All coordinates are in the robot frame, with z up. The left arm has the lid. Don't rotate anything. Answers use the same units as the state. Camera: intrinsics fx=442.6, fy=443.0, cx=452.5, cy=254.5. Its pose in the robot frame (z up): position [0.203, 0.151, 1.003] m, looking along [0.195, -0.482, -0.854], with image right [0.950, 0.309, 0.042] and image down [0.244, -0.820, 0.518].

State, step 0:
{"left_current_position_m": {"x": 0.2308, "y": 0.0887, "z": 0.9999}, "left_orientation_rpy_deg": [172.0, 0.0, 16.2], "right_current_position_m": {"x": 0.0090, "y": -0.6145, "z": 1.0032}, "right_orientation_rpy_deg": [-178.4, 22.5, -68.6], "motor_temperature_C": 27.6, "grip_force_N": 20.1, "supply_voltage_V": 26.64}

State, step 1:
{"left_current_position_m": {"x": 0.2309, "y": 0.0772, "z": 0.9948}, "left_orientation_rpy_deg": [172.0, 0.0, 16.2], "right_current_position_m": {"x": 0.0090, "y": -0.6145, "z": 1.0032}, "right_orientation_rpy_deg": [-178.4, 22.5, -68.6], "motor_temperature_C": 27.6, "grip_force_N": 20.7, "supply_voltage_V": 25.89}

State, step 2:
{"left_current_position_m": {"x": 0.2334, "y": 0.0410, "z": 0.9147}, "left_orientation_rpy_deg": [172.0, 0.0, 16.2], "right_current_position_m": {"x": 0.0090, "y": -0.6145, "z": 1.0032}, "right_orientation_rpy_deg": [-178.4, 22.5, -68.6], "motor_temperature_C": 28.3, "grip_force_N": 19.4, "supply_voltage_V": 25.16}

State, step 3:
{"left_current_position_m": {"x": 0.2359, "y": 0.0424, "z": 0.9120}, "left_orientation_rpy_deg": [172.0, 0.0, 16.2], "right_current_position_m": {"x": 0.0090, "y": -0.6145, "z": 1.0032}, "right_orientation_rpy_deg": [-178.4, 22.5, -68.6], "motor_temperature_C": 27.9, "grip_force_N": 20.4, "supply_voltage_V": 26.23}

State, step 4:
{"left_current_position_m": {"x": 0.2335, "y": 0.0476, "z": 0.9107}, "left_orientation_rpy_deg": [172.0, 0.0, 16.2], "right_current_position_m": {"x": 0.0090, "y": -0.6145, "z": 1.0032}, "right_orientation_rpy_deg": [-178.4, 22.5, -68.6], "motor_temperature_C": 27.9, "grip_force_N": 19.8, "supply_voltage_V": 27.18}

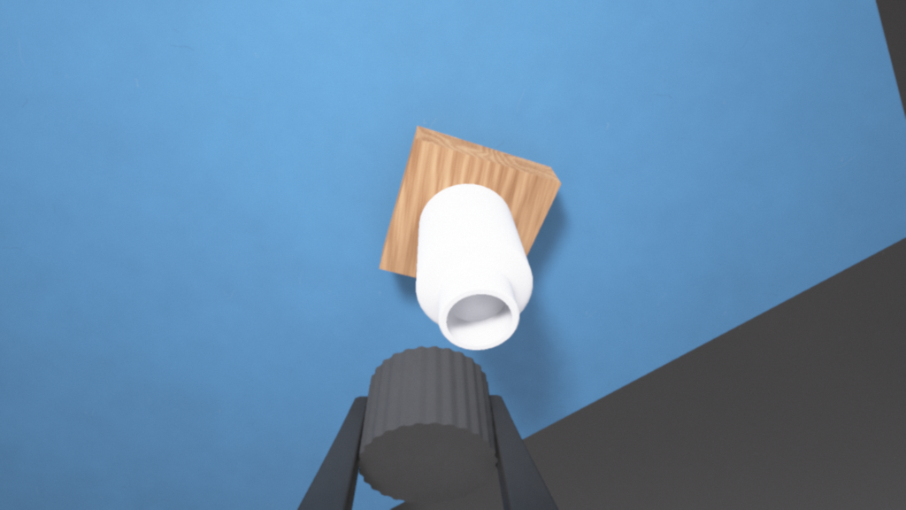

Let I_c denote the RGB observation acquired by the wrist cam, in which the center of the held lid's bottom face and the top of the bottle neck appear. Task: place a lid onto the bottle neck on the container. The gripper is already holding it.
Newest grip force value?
19.8 N
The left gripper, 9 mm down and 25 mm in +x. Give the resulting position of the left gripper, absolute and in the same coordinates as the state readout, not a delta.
{"x": 0.2585, "y": 0.0476, "z": 0.9017}
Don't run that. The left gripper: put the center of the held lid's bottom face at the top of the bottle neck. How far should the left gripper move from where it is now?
{"x": 0.0181, "y": 0.0044, "z": -0.0333}
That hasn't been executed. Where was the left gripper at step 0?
{"x": 0.2308, "y": 0.0887, "z": 0.9999}
